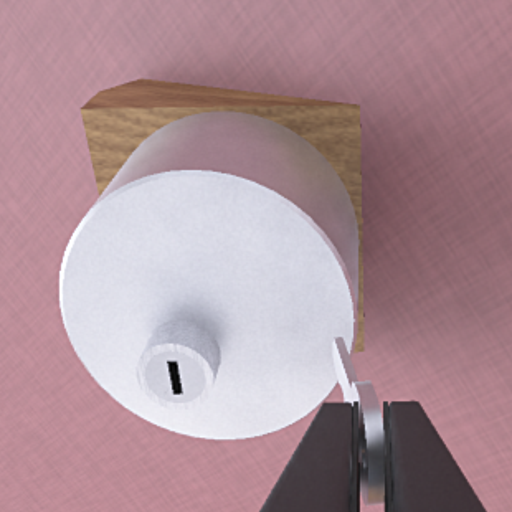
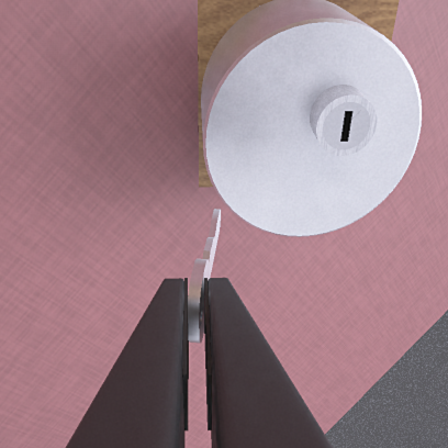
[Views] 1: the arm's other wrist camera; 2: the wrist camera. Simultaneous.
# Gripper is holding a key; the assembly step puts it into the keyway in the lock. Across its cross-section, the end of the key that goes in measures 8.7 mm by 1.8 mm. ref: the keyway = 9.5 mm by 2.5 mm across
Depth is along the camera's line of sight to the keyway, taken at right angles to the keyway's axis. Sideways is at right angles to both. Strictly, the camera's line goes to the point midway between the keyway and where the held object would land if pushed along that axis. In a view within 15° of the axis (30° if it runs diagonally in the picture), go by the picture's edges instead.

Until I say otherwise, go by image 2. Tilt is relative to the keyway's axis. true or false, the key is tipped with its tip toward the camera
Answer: true
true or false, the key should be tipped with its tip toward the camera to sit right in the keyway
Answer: false
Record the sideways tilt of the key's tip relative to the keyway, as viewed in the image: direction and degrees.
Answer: Right, 11°
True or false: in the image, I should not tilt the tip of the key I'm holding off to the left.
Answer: False
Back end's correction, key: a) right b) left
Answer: a
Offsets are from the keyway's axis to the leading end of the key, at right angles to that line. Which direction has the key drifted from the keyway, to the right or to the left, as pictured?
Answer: It has drifted to the left.
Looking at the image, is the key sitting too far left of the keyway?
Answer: Yes
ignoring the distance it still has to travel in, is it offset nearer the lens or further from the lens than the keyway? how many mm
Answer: further from the lens, 0.9 mm
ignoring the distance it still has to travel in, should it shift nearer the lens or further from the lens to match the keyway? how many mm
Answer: nearer the lens, 0.9 mm
